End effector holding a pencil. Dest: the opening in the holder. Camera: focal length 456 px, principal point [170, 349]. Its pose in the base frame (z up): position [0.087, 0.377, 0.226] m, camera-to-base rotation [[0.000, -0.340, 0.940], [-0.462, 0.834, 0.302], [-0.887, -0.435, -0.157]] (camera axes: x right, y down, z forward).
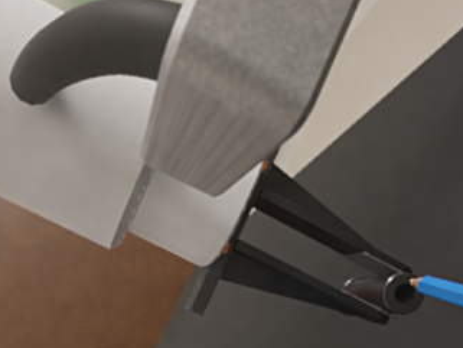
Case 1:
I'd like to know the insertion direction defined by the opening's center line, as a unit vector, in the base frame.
[0.97, 0.23, -0.11]

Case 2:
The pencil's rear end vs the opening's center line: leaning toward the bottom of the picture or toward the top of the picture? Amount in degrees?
Down, 13.0 deg

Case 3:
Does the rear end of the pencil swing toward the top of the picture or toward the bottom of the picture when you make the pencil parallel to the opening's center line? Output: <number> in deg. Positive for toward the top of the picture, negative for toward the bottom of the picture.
13.0

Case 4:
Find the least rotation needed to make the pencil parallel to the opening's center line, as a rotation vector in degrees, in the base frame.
[-1, 8, 10]

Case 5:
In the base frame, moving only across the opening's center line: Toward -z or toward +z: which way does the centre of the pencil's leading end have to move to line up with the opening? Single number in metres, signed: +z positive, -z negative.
-0.0043

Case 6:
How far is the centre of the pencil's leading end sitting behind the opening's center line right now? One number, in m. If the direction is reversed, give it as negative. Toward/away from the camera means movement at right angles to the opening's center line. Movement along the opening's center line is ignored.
-0.0020

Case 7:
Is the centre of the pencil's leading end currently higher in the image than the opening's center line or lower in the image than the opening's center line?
Higher

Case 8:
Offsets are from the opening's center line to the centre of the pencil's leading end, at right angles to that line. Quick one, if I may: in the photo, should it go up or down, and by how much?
Down, 5.0 mm
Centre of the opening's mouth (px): [404, 293]
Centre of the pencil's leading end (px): [411, 280]
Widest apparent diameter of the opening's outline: 21 px
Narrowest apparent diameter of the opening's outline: 20 px
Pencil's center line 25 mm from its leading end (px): [450, 292]
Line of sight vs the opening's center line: 27.7 deg
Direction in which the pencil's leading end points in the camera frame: [-0.05, -0.31, 0.95]
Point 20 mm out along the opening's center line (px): [431, 291]
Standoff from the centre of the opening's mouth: 0.0094 m
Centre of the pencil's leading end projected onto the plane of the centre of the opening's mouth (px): [399, 282]
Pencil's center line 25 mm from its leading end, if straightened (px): [449, 276]
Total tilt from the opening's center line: 13.1 deg
